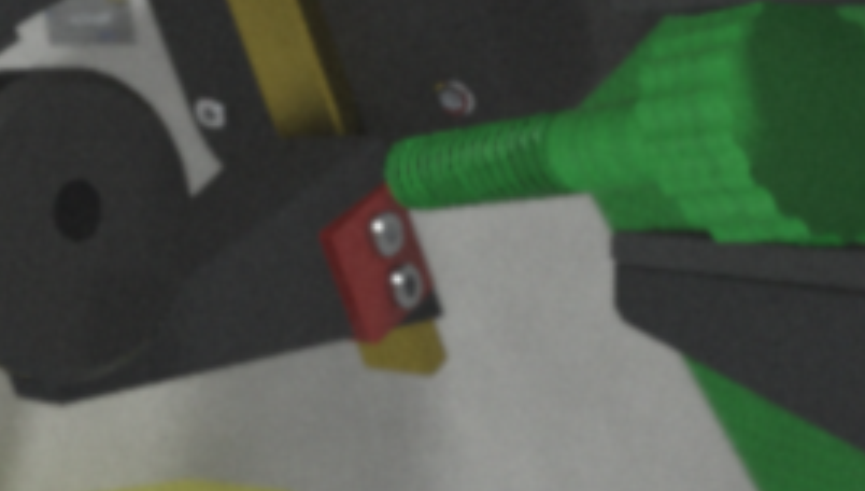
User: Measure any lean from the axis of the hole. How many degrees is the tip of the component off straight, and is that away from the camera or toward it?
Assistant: 9°, away from the camera

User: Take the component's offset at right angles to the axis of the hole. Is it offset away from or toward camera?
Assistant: Toward

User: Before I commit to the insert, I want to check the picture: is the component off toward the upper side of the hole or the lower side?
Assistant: It's off toward the upper side in the picture.

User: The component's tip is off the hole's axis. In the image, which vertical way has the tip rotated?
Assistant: Down
